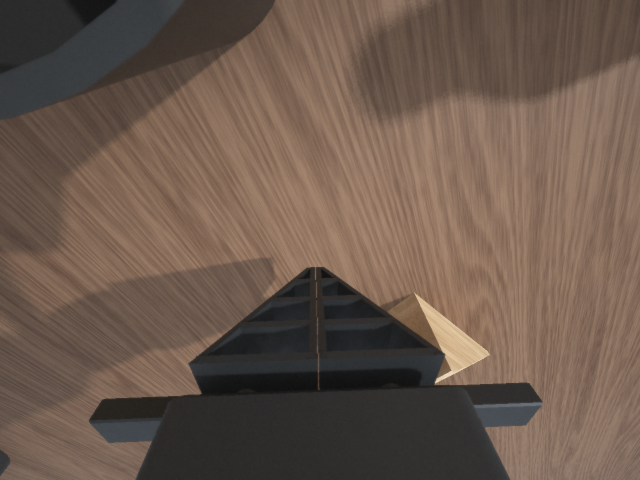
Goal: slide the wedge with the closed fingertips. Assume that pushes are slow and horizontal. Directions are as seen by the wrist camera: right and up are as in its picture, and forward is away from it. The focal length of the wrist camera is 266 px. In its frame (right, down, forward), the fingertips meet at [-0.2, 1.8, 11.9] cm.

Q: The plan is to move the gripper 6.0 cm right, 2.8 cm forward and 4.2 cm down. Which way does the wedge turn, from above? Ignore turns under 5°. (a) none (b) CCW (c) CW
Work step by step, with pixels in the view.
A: The push goes from [315, 280] to [424, 349].
In the view, it goes mostly right.
The center of mass is at [438, 348]. Projected to the push's height, it's at [444, 361].
The push's line passes through the center of mass.
Pushing right, through the center of mass, slides it with almost no turn.
Answer: a

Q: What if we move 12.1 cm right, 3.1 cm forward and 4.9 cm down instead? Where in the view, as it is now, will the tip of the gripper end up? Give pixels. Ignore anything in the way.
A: [532, 358]

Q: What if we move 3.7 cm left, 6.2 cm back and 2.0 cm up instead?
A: [137, 231]
